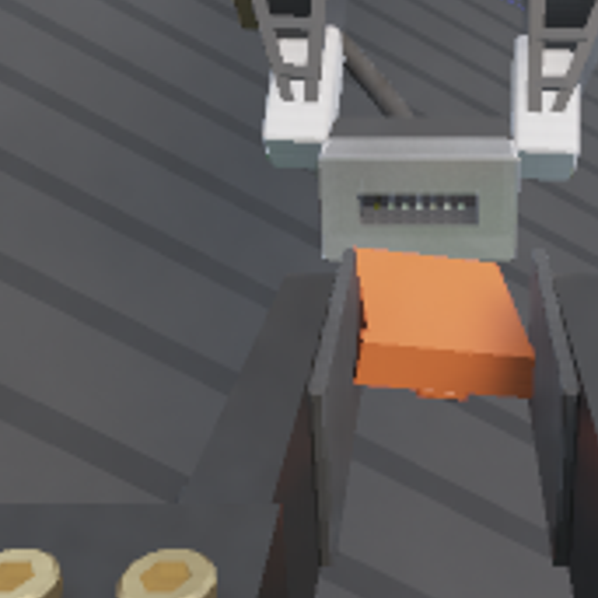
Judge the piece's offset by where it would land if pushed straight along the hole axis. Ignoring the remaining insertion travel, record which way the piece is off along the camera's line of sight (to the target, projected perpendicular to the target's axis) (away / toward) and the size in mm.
Toward, 1.9 mm

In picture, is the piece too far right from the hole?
Yes

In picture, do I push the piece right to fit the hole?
No

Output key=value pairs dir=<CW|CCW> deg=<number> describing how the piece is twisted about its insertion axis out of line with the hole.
dir=CW deg=12

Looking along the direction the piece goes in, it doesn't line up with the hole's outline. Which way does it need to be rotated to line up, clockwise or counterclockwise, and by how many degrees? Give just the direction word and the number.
counterclockwise 12

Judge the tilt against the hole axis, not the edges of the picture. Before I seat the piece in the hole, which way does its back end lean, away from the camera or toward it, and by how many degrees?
Away from the camera, by 6 degrees.

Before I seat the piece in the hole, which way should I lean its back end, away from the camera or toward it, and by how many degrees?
Toward the camera, by 6 degrees.

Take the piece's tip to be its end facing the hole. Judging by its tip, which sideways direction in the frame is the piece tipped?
Left

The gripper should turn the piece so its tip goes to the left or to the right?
So the tip goes to the right.

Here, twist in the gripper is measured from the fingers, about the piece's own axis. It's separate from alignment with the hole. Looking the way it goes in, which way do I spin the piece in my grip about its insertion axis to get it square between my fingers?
Counterclockwise

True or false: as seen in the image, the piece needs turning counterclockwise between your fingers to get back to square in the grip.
True

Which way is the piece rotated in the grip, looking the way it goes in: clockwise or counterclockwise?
clockwise
